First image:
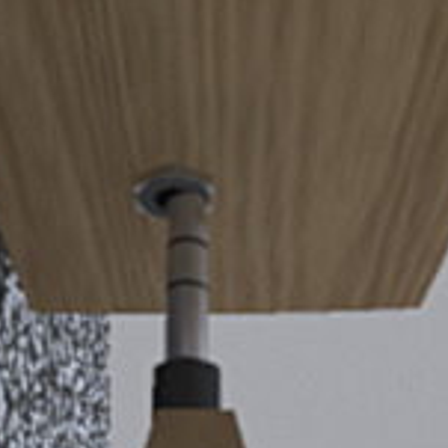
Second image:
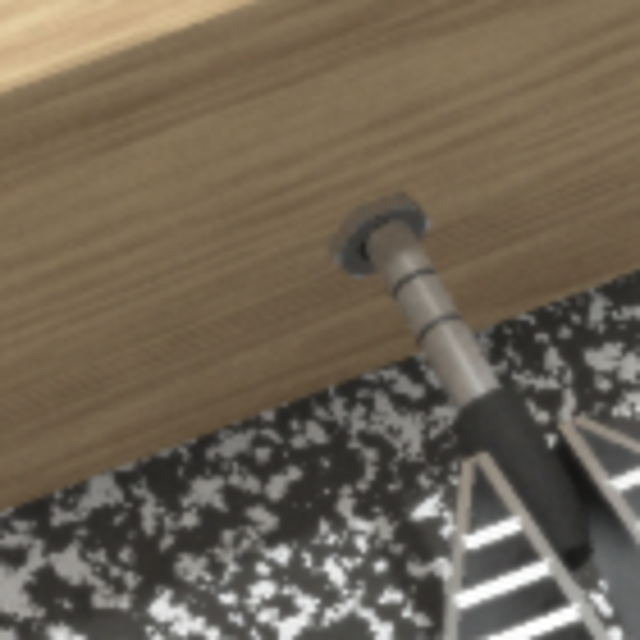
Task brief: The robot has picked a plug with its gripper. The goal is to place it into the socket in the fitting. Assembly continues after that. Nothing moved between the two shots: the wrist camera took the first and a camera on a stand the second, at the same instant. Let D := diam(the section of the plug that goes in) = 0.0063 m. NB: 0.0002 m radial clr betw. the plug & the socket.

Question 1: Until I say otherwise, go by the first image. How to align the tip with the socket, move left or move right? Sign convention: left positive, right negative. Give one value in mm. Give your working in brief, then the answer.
Tip at (187, 199), socket at (173, 199)
Gap along the axis ≈ 0.2 mm
Pushed straight in, it lands at (187, 198)
Its miss has a component of 13.4 px right
Scale that way ≈ 6.11 px/mm
Offset = 13.4 / 6.11 = 2.2 mm
Answer: +2.2

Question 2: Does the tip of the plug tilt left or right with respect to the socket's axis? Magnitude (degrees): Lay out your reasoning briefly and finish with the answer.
Tip at (187, 199)
30 mm back along its center line: (186, 371)
If it were straight, that would be at (186, 371)
The difference has a component of 0.0 px right
At about 6.96 px/mm, that's 0.0 / 6.96 = 0.0 mm
Its tail end leans asin(0.0 / 30) = 0° that way
Answer: 0°
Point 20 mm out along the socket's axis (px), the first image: (172, 308)
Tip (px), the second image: (383, 232)
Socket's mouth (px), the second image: (382, 241)
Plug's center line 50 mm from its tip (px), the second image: (557, 537)
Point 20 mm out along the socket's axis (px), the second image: (450, 361)
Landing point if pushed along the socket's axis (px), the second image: (383, 231)
